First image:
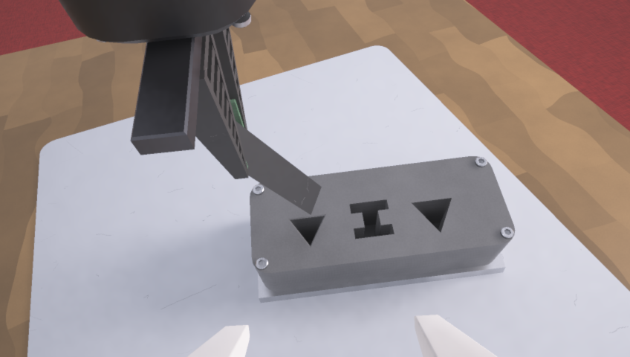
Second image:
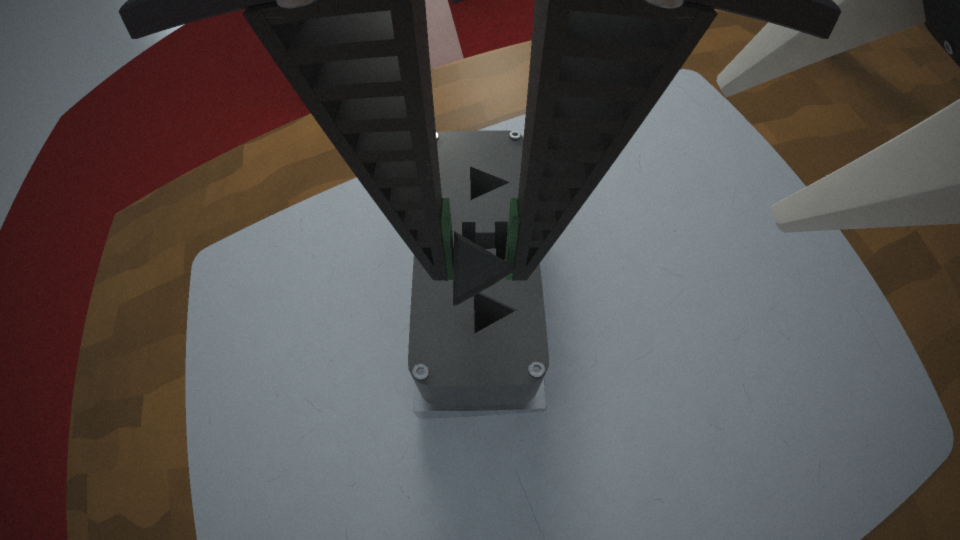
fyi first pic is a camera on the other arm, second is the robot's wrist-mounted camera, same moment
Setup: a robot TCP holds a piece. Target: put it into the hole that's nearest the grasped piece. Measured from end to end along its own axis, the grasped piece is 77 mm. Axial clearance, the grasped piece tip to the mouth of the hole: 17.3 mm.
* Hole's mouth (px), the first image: [308, 226]
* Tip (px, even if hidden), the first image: [310, 199]
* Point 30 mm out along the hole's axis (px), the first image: [303, 201]
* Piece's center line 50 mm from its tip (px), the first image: [253, 160]
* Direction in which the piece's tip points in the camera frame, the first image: [0.48, 0.38, 0.79]
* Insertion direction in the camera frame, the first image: [0.06, 0.51, 0.86]
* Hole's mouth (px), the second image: [487, 311]
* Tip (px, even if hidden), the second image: [469, 284]
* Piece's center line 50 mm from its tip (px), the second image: [472, 276]
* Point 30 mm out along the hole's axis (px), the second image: [489, 274]
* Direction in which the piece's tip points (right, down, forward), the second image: [-0.04, 0.08, 1.00]
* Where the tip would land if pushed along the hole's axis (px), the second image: [470, 304]
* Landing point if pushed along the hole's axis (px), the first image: [312, 214]
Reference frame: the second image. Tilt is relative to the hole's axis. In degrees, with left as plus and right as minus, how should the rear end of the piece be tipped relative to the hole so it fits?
+2.2°
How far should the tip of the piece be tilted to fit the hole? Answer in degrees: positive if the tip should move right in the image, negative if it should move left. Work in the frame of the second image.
+2.2°
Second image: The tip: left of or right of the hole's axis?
Left
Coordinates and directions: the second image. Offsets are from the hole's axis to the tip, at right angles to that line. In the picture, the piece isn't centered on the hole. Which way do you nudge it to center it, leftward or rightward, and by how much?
Rightward, 7 mm
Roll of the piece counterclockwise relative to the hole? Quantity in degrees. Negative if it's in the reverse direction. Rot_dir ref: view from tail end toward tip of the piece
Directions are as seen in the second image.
-1.2
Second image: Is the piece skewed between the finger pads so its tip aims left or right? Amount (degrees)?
Left, 2.3°
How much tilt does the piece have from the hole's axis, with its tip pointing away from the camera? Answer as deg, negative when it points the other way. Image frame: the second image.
26.1
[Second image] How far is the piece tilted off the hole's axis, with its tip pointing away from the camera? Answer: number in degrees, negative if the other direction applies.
26.1
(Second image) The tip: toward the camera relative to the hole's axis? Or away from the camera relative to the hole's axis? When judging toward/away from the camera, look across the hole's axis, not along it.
Away
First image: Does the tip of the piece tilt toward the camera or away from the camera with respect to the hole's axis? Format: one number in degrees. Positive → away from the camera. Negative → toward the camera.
0.9
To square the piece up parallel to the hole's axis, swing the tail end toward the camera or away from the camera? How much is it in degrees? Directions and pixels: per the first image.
Away, 0.9°
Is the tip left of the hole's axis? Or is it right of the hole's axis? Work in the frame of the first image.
Right
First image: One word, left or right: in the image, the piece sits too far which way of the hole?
right
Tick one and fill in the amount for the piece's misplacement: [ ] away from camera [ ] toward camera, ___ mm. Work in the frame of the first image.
Away from camera, 7 mm
